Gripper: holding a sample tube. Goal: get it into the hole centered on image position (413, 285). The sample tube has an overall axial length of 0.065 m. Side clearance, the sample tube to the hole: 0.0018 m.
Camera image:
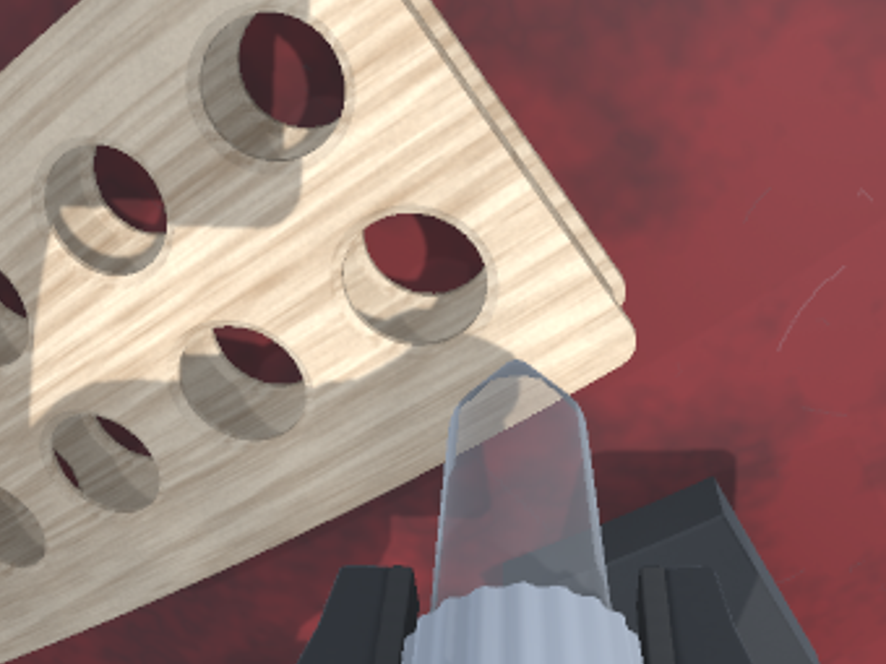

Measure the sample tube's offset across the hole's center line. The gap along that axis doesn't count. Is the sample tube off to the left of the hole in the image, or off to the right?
It's off to the right.
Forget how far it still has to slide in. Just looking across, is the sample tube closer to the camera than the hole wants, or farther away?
farther away
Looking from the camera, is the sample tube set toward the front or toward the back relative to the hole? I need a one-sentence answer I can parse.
It is set toward the back.
